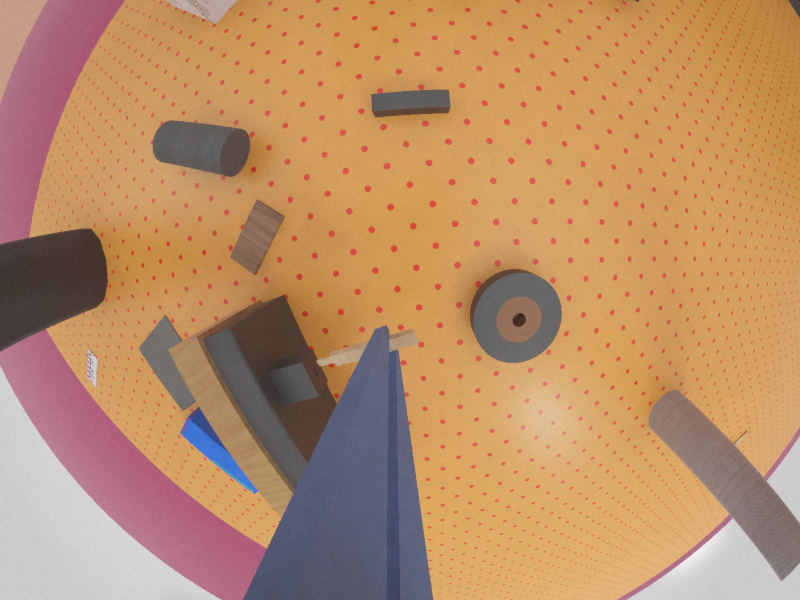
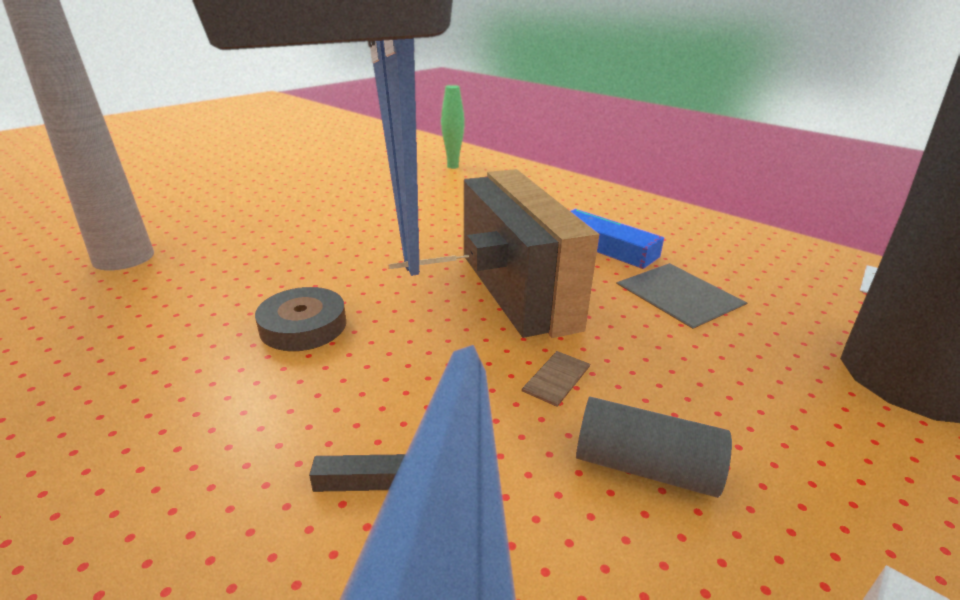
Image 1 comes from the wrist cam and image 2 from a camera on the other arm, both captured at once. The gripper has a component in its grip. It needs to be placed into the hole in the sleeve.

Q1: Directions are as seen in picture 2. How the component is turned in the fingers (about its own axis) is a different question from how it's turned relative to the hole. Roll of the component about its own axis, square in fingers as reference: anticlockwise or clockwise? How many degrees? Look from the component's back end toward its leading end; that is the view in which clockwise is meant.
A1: Can't tell exactly from this view: somewhere between 1° clockwise and 34° anticlockwise. A closer look or another angle would help.

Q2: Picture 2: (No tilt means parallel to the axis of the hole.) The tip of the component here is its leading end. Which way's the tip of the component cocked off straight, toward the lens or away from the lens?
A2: Toward

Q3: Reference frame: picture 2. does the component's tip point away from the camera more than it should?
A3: no

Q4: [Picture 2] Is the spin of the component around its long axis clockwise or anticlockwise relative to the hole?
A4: anticlockwise

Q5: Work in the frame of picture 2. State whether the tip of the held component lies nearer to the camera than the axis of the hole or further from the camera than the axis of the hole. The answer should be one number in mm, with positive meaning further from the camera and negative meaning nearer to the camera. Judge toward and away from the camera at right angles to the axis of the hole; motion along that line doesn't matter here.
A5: -3.0

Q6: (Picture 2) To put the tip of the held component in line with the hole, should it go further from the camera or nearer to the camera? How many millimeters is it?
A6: 3.0 mm further
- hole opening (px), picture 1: (315, 372)
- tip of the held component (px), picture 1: (318, 363)
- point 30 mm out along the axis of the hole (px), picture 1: (386, 350)
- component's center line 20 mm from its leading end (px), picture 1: (366, 350)
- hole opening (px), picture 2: (471, 253)
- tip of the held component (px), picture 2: (468, 256)
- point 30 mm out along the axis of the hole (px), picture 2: (412, 261)
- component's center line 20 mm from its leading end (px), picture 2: (428, 261)
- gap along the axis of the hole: 2.9 mm
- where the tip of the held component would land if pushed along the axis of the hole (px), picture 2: (474, 255)
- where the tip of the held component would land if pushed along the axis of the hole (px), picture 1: (311, 365)

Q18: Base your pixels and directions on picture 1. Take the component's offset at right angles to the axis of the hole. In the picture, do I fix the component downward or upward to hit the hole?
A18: Fix it downward in the picture.

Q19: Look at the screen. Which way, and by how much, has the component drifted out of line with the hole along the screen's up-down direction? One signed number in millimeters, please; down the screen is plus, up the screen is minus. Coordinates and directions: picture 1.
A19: -3.0 mm

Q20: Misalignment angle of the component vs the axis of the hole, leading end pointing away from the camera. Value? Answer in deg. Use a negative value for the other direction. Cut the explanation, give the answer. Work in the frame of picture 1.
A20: -1
